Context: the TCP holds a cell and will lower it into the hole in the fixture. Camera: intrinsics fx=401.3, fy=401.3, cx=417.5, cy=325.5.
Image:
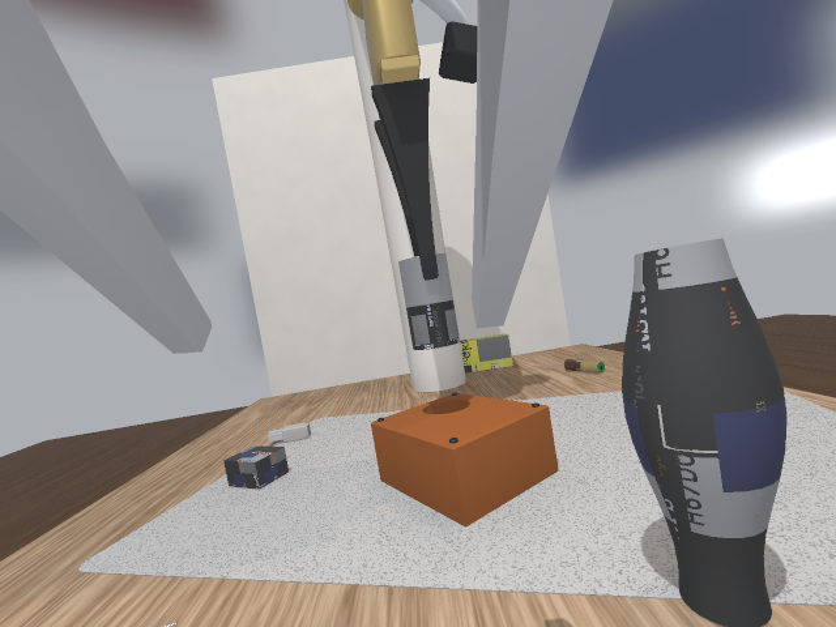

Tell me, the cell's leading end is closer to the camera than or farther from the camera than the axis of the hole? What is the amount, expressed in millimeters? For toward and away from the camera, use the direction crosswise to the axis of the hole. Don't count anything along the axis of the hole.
Hard to tell from this view: somewhere between 6.0 mm closer and 9.0 mm farther. A closer look or another angle would help.
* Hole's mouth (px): [446, 406]
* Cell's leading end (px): [436, 345]
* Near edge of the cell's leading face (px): [437, 348]
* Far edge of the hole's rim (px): [445, 400]
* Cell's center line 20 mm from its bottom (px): [431, 317]
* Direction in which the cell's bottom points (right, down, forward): [0.16, 0.98, 0.06]
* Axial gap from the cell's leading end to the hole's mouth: 43.4 mm
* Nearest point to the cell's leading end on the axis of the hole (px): [436, 345]
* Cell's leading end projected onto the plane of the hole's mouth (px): [446, 406]
